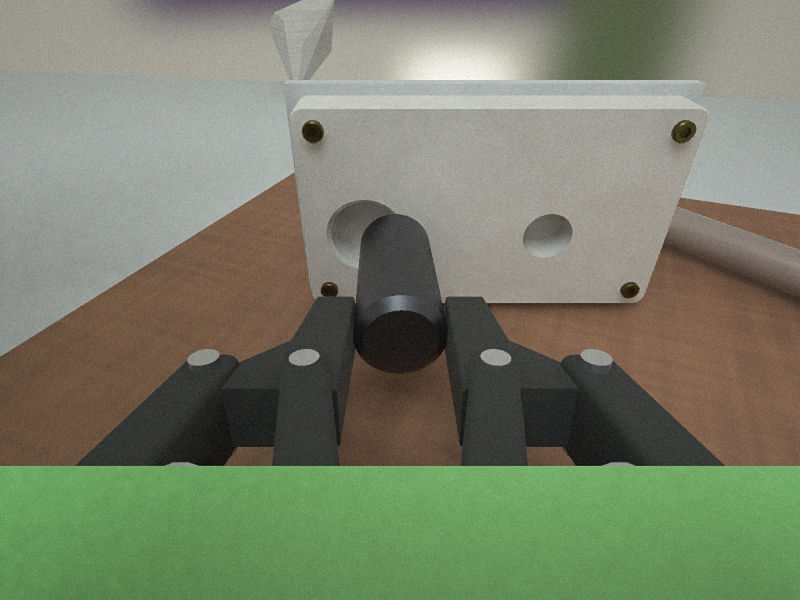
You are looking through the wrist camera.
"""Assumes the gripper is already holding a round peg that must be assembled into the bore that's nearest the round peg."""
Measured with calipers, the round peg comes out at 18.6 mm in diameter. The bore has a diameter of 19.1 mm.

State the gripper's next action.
Tilt the round peg's tail end 5.4° away from the camera, pivoting on its tip. Move the round peg 8.1 mm left and 1.1 mm towards the camera. Then guide it straight in.
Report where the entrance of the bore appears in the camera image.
(365, 236)
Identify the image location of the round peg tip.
(394, 243)
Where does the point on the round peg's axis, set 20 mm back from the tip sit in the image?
(396, 278)
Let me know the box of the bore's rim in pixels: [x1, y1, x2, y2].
[330, 204, 400, 265]
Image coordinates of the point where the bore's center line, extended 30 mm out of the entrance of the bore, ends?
(357, 301)
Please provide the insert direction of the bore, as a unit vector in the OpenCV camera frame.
[0.00, -0.59, 0.81]
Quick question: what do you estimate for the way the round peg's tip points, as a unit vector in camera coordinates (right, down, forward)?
[-0.04, -0.51, 0.86]
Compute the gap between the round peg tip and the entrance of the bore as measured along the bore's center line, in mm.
0.9
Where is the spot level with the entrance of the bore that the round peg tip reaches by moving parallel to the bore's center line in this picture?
(394, 242)
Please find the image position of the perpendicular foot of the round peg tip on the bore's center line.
(365, 237)
